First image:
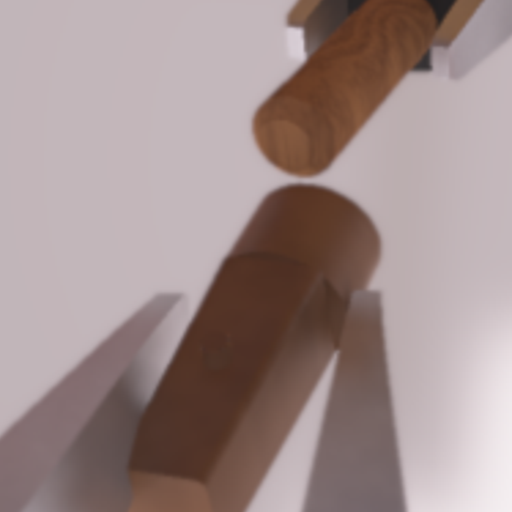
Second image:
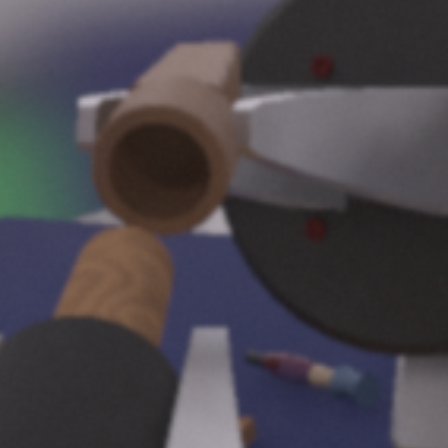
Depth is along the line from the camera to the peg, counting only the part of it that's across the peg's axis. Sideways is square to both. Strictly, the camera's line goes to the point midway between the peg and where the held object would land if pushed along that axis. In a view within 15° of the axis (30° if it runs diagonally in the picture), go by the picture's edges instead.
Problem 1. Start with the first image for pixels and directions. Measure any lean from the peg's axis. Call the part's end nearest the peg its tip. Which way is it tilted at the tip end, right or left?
left

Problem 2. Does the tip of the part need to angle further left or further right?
Further right

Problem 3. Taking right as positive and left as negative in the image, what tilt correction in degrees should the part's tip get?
6.5°

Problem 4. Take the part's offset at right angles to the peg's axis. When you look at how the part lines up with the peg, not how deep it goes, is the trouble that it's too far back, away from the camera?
Yes

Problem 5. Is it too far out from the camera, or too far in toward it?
Too far out from the camera, 5.9 mm.

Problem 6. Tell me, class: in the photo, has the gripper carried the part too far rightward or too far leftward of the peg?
It has carried it too far rightward.

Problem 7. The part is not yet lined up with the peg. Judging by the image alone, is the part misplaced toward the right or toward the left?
Toward the right

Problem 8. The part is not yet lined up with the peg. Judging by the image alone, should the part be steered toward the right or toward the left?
Toward the left
